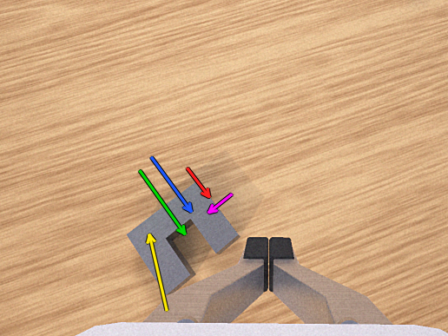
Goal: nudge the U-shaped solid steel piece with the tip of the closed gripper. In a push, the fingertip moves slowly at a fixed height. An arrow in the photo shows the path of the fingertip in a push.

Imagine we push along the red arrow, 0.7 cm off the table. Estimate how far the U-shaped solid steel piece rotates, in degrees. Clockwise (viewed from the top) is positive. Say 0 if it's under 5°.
26
